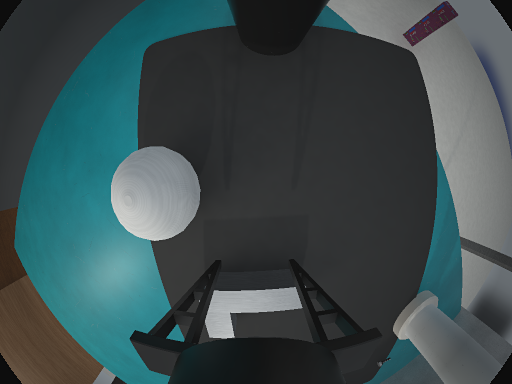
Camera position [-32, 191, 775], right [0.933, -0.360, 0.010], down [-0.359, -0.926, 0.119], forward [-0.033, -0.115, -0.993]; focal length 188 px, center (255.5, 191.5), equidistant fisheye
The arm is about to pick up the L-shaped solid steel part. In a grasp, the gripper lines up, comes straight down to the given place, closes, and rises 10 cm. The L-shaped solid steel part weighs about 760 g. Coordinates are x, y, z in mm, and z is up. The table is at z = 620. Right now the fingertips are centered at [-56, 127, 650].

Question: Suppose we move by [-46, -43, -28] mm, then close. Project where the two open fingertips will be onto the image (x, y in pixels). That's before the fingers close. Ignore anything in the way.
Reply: [203, 295] and [252, 297]

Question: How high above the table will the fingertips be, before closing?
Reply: 3 mm

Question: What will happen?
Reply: It's held firmly, and lifts cleanly.

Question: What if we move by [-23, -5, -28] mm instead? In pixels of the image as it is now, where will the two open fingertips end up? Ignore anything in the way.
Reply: [206, 260] and [261, 261]

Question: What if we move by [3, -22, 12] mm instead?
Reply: [235, 294] and [303, 291]
